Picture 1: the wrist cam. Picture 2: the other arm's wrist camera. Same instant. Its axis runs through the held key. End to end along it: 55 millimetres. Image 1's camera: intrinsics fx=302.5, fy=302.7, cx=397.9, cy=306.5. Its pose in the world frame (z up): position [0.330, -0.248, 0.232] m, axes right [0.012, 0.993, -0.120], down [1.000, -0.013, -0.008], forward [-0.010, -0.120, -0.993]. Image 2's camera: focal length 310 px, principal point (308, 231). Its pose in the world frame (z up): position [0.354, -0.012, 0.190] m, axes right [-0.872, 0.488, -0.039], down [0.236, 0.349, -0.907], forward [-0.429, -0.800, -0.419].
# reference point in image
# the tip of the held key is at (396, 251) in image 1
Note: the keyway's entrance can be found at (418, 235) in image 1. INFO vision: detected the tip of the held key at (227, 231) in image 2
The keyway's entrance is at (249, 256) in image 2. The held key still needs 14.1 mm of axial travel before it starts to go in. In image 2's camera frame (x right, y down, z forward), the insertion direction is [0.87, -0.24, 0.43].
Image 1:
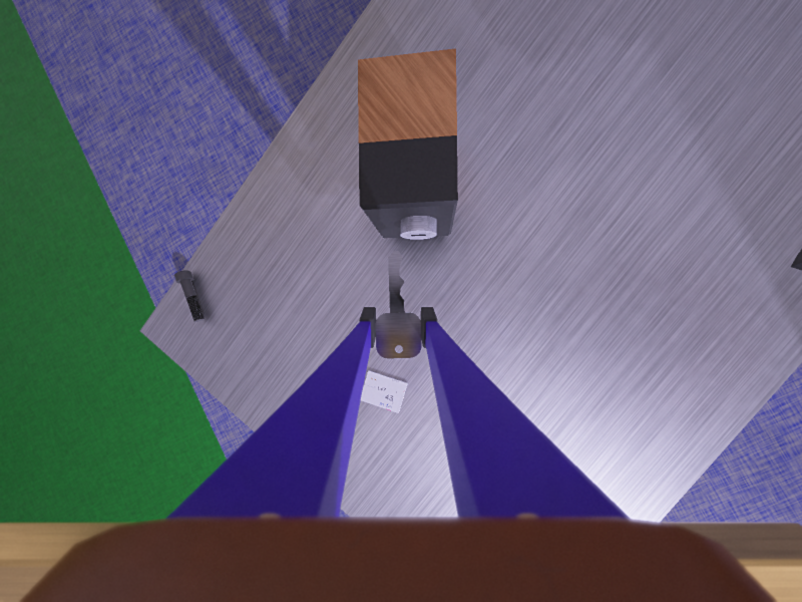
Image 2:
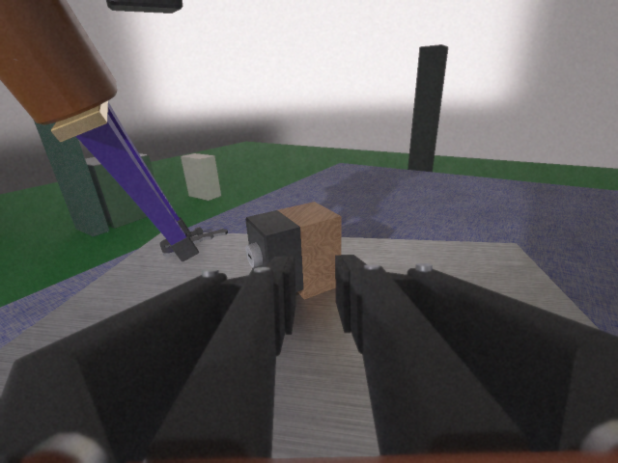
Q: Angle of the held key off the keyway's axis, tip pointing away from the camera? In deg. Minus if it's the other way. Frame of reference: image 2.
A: -0.2

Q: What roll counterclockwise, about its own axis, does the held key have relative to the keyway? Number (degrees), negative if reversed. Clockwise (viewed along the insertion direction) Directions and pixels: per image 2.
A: -6.9
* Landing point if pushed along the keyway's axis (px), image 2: (242, 227)

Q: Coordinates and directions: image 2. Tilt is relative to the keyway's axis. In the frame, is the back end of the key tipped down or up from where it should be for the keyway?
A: down

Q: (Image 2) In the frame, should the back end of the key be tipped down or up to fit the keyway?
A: up
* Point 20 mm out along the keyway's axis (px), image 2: (228, 262)
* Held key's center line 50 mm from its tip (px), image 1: (398, 347)
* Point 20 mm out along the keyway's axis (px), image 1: (418, 268)
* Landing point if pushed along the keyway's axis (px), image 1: (395, 224)
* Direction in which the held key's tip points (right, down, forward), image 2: [0.86, -0.27, 0.42]

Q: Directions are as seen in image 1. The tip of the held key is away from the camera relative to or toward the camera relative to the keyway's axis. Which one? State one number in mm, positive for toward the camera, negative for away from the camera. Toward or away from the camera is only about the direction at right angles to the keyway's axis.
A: 24.1
